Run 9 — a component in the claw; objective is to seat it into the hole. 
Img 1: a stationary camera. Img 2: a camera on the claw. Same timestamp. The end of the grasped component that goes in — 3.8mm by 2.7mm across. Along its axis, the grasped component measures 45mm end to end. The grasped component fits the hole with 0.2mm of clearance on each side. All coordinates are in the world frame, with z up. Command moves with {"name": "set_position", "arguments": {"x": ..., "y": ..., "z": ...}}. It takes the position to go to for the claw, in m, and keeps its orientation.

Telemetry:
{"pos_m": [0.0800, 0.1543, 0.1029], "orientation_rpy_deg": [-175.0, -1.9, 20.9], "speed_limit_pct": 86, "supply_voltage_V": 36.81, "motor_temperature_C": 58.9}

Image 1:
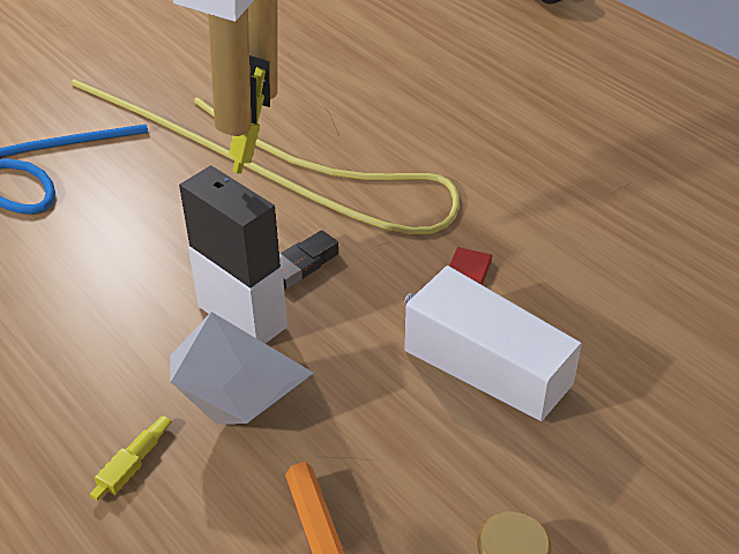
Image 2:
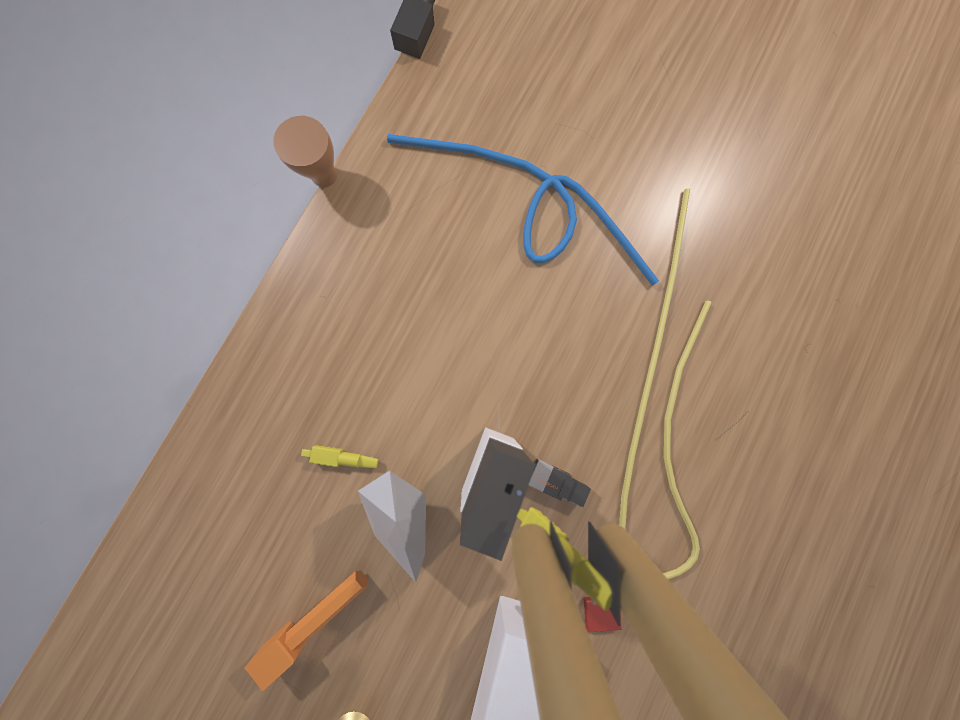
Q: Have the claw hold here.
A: {"name": "set_position", "arguments": {"x": 0.0800, "y": 0.1543, "z": 0.1029}}
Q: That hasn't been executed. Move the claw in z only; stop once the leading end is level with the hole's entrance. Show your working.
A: Now at [0.0800, 0.1543, 0.1029]
Move by [0.0000, 0.0000, -0.0064]
x: 0.0800 + 0.0000 = 0.0800
y: 0.1543 + 0.0000 = 0.1543
z: 0.1029 - 0.0064 = 0.0965
Final answer: {"name": "set_position", "arguments": {"x": 0.0800, "y": 0.1543, "z": 0.0965}}
